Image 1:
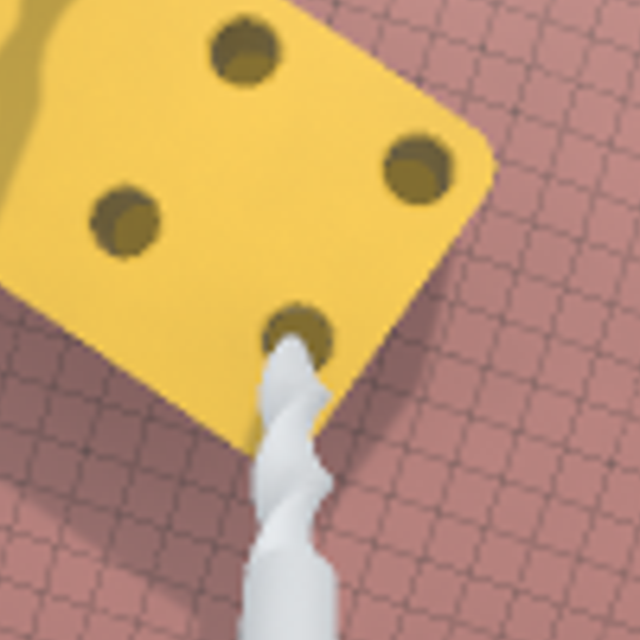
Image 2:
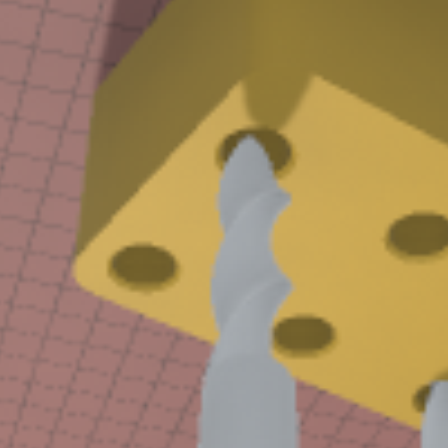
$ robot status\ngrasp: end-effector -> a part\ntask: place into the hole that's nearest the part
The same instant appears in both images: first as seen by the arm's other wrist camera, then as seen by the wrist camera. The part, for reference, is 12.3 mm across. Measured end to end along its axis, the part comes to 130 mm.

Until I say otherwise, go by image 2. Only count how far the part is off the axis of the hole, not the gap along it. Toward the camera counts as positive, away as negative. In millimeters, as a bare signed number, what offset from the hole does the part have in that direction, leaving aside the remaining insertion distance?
4

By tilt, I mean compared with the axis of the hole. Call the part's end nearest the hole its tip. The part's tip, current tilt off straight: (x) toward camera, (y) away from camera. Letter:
y
